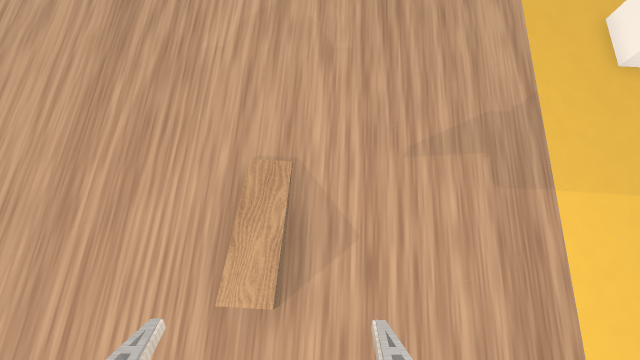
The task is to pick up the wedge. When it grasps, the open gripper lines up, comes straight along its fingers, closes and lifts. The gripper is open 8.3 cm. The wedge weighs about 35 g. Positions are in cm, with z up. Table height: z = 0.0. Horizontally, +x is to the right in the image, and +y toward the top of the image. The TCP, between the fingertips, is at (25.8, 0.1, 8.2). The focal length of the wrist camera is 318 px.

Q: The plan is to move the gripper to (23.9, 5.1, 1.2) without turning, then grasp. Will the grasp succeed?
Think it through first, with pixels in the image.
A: Open fingertips: (194, 228) and (321, 229)
Their height above the table: 1.2 cm
Way in: clear.
The fingers overlap it by 2.0 cm from their tips.
Width at the pads: 3.1 cm
Once gripped, the pads press on it head-on.
Weight: about 35 g
Center of mass: (258, 246)
The pads can hold that.
Answer: Yes.

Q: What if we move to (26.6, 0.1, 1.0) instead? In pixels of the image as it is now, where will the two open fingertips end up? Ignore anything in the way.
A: (230, 309) and (365, 310)

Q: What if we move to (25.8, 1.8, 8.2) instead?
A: (170, 279) and (369, 280)

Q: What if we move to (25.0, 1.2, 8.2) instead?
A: (149, 295) and (351, 296)

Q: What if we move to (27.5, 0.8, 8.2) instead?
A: (209, 305) and (412, 306)

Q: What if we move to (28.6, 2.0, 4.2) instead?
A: (256, 276) and (409, 277)

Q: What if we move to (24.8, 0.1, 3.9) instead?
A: (182, 313) and (339, 314)

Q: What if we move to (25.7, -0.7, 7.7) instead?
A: (165, 343) and (368, 344)
